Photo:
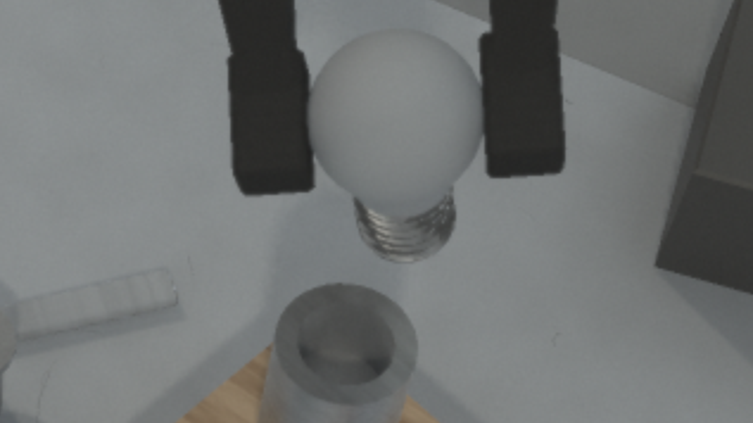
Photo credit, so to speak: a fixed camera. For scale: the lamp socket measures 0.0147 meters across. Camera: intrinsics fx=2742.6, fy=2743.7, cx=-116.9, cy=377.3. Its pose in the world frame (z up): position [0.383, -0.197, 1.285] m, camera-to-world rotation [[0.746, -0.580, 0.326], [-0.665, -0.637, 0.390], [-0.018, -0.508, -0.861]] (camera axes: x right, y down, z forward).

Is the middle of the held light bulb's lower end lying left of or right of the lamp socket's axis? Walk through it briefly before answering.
Lower end at (406, 221), lamp socket at (346, 343)
Gap along the axis ≈ 32.7 mm
Pushed straight in, it lands at (374, 342)
Its miss has a component of 27.2 px right
Scale that way ≈ 6.71 px/mm
Offset = 27.2 / 6.71 = 4.1 mm
Answer: Right
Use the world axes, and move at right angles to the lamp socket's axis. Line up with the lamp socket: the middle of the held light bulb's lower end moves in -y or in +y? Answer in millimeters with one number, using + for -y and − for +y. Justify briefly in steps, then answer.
Move right ≈ -4.0 mm, along [0.52, -0.85, 0.00]
Move away from the camera ≈ -1.4 mm, along [0.85, 0.52, 0.00]
y: -4.0 × -0.85 + -1.4 × 0.52 = 2.7 mm
Answer: -2.7
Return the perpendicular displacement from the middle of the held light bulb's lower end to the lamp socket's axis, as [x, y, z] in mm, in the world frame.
[-3.3, 2.7, 0.0]
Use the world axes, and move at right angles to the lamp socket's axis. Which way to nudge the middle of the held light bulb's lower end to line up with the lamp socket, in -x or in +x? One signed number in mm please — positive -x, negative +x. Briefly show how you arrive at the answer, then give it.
Move right ≈ -4.0 mm, along [0.52, -0.85, 0.00]
Move away from the camera ≈ -1.4 mm, along [0.85, 0.52, 0.00]
x: -4.0 × 0.52 + -1.4 × 0.85 = -3.3 mm
Answer: 3.3
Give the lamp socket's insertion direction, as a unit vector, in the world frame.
[0.00, 0.00, -1.00]
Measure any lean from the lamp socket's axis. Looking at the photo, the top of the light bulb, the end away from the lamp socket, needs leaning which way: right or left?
right
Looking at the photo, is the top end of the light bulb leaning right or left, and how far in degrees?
Left, 10°
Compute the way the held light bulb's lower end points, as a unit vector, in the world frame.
[0.20, -0.07, -0.98]
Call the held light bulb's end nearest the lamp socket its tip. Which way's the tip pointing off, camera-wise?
Away from the camera.
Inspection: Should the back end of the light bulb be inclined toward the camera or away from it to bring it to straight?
The back end should be inclined 8° away from the camera.
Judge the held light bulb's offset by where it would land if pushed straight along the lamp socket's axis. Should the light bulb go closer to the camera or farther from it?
Closer
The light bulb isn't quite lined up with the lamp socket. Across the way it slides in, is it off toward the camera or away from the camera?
away
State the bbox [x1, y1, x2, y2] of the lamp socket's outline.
[297, 302, 394, 385]
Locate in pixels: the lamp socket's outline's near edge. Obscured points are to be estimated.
(336, 383)
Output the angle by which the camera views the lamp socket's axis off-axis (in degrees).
32 degrees
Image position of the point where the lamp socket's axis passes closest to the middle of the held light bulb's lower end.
(375, 223)
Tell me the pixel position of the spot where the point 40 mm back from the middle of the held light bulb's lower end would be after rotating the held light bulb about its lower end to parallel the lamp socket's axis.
(451, 48)
